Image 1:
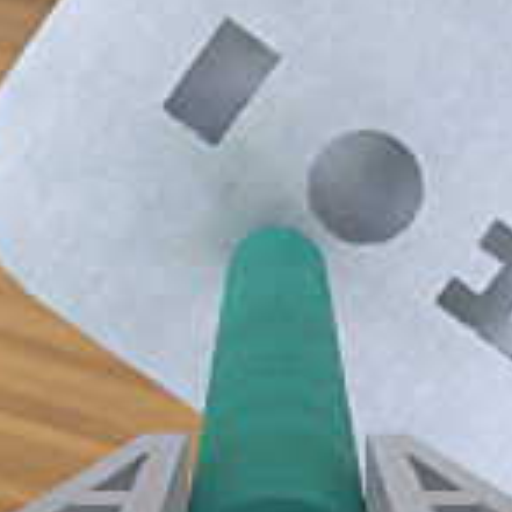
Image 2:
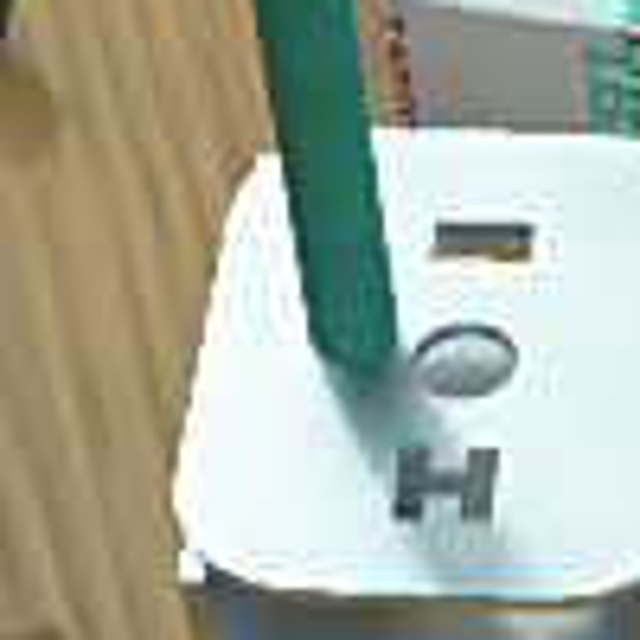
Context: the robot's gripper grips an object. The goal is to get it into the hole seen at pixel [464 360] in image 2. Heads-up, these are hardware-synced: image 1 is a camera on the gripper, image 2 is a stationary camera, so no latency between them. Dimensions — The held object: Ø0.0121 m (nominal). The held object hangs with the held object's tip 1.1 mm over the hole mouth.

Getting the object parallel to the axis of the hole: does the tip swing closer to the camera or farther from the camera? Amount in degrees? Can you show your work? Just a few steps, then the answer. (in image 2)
If it were straight, the object would be seen about 46° from end-on
It's seen about 46° from end-on
Its back end leans 46 - 46 = 0°
Answer: 0 deg

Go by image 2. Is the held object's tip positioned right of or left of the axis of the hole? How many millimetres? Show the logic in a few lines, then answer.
Tip at (354, 336), hole at (464, 360)
Gap along the axis ≈ 1.1 mm
Pushed straight in, it lands at (355, 342)
Its miss has a component of 105.5 px left
Scale that way ≈ 7.68 px/mm
Offset = 105.5 / 7.68 = 13.7 mm
Answer: 13.7 mm left

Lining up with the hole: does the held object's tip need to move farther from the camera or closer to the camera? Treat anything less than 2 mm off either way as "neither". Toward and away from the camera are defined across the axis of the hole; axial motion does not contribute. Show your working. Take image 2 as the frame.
Tip at (354, 336), hole at (464, 360)
Gap along the axis ≈ 1.1 mm
Pushed straight in, it lands at (355, 342)
Its miss has a component of 31.5 px farther from the camera
Scale that way ≈ 5.54 px/mm
Offset = 31.5 / 5.54 = 5.7 mm
Answer: closer
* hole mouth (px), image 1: (365, 188)
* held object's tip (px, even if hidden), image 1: (276, 274)
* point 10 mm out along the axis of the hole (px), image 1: (371, 202)
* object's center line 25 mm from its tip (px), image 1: (276, 330)
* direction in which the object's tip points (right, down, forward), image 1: [0.00, -0.16, 0.99]
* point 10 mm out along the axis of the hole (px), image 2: (457, 303)
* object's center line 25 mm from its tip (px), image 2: (331, 187)
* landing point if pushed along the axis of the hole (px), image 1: (276, 272)

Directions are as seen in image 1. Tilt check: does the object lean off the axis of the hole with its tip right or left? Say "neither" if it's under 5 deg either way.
neither

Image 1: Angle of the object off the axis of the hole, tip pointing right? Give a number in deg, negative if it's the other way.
0
